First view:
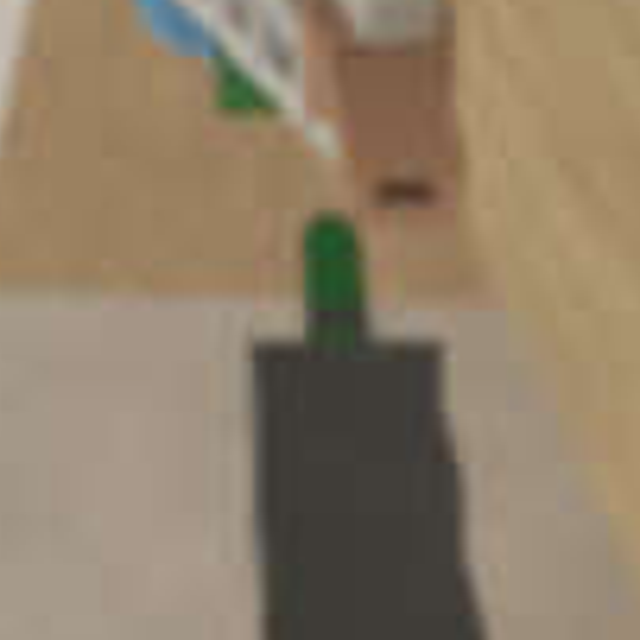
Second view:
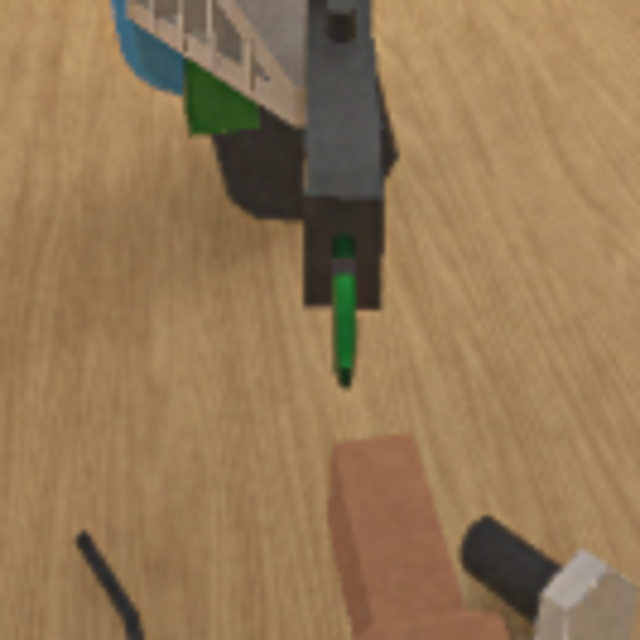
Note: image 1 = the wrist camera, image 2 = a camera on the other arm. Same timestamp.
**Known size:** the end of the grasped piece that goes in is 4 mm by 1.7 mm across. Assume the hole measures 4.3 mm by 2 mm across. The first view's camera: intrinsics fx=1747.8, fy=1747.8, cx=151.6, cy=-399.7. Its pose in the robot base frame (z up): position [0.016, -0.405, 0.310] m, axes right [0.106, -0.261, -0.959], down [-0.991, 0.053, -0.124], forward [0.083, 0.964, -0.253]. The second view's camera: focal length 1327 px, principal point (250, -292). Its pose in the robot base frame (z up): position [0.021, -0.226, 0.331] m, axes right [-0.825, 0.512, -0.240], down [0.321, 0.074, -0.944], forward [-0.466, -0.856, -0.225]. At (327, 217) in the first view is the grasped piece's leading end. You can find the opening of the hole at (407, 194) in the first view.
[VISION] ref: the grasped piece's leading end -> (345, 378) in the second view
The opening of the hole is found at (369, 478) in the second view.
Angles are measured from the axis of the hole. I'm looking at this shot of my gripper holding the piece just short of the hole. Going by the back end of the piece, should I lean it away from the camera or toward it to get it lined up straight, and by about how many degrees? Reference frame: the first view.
Toward the camera, 11.4°
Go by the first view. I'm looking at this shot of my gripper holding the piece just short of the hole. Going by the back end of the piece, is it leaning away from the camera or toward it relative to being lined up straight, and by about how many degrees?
Away from the camera, 11.4°
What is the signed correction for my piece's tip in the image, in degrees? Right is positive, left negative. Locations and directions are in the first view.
-2.4°
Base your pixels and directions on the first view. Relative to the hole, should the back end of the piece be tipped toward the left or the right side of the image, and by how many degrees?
Toward the right side, 2.4 degrees
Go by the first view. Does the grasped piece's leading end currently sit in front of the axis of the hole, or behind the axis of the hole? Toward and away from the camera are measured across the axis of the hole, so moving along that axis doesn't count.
in front
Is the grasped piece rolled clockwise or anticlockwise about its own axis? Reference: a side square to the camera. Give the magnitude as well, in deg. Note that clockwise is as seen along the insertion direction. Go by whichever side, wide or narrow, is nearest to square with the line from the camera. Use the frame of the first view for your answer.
Unclear from this view: probably between 29.0° clockwise and 2.0° anticlockwise. A closer look or another angle would help.
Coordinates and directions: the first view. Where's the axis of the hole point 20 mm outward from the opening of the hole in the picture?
(455, 431)
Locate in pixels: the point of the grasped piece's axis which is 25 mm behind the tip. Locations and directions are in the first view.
(364, 612)
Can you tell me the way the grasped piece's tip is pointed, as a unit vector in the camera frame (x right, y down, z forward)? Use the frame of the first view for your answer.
[0.01, -0.53, 0.85]
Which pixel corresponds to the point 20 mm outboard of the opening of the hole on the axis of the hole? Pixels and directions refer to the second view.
(311, 256)
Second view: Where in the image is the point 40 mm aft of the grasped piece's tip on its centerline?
(338, 23)
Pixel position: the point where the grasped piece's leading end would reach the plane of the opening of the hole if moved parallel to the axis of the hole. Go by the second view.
(357, 422)
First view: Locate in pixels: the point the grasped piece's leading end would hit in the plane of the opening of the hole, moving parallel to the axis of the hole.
(322, 182)
